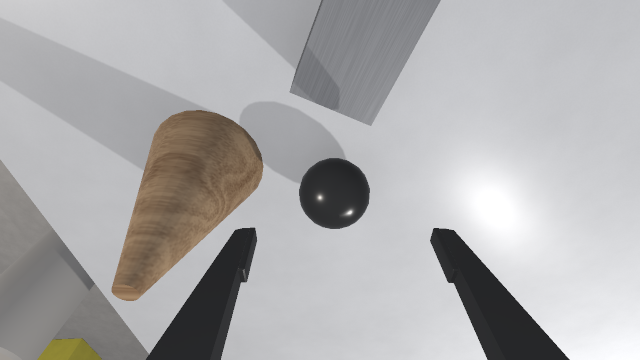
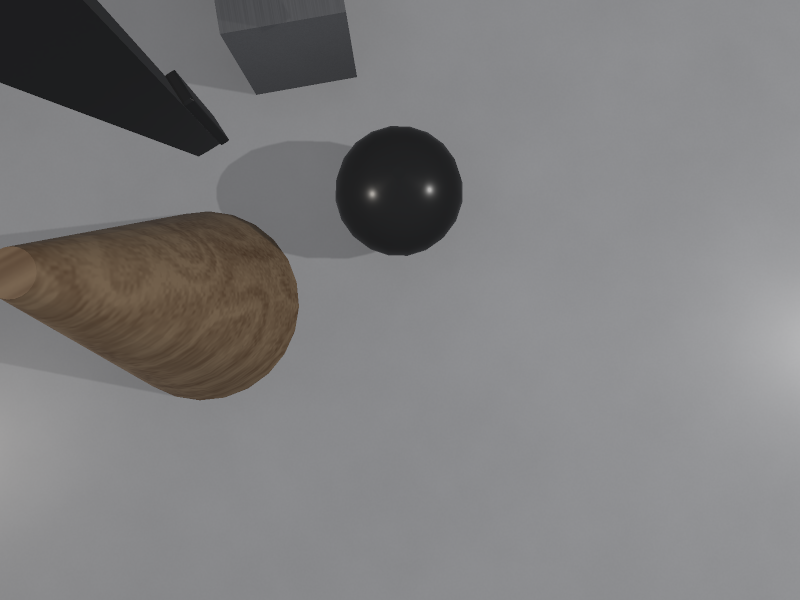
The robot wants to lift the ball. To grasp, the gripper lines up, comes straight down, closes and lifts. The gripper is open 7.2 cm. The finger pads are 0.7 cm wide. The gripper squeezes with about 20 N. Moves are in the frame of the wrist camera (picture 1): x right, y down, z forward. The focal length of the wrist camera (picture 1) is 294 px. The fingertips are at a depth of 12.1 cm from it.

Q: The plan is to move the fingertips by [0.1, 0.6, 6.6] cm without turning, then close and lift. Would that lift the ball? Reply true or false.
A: false

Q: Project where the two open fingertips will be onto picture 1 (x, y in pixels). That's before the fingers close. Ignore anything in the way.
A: [280, 224] and [393, 224]
